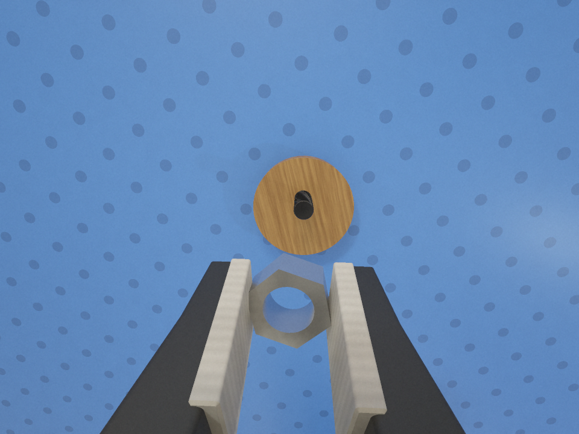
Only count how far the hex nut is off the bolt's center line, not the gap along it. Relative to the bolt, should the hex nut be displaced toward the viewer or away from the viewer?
Away from the viewer
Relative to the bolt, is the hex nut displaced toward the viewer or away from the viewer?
Toward the viewer
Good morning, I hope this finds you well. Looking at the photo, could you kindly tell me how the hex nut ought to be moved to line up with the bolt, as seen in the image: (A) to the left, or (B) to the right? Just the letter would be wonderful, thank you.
B
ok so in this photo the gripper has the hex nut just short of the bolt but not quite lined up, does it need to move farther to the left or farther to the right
farther to the right
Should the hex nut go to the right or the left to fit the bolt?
It should go to the right.
